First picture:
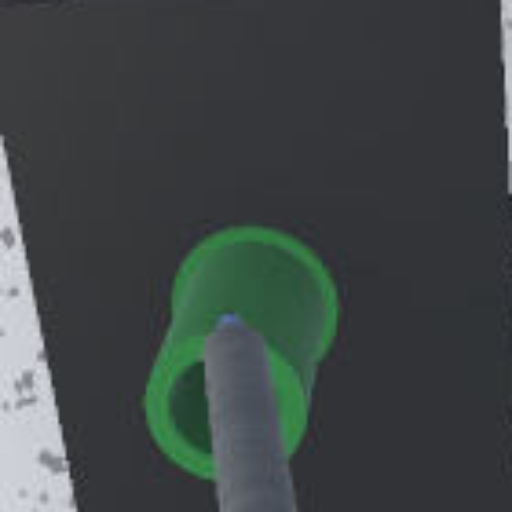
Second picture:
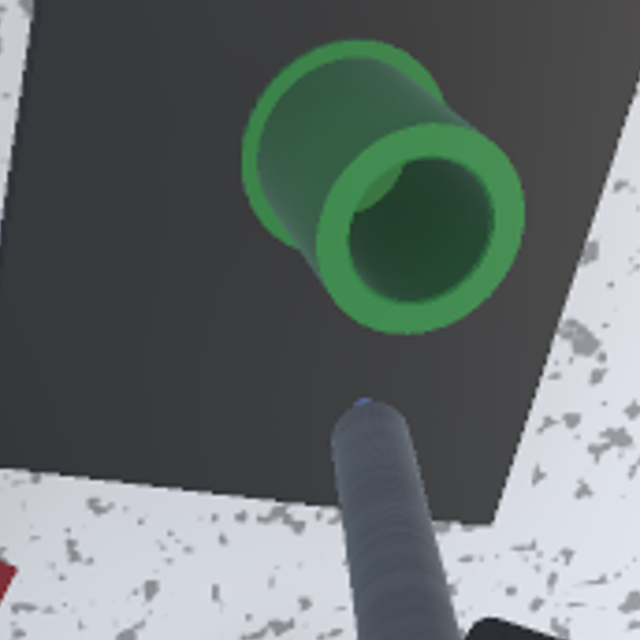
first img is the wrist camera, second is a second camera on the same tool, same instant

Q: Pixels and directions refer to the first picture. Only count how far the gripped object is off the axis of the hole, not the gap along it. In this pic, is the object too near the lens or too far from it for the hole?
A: Too near
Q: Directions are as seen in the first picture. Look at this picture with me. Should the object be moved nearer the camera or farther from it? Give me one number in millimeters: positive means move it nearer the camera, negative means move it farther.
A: -17 mm
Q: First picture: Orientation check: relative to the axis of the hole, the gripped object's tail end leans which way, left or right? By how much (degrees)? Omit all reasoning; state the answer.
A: right, 9°
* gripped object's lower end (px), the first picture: [228, 312]
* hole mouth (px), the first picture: [225, 409]
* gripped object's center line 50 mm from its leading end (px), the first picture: [252, 474]
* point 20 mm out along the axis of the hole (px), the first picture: [208, 468]
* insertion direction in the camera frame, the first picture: [0.01, -0.50, 0.86]
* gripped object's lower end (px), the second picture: [362, 399]
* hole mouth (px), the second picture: [420, 232]
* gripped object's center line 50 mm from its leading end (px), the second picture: [394, 563]
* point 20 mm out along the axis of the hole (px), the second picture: [466, 282]
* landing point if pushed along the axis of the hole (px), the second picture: [347, 376]
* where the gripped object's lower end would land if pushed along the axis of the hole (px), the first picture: [235, 292]
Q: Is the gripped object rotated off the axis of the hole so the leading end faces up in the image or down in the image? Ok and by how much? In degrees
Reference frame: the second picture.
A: down, 2°
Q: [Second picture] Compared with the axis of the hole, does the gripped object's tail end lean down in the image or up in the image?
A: up
